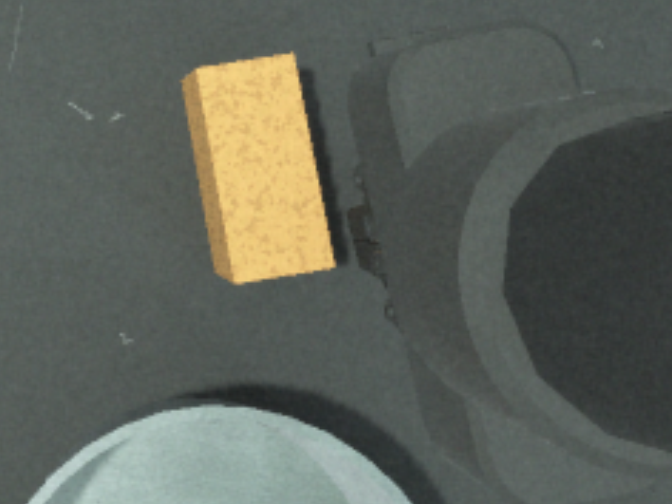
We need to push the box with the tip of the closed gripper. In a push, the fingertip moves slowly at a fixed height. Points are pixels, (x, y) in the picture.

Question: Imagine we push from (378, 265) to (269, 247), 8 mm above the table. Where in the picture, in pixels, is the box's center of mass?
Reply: (252, 167)

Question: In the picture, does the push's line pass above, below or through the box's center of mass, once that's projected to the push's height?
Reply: Below it

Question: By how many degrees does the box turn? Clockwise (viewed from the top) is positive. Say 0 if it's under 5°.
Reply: 28
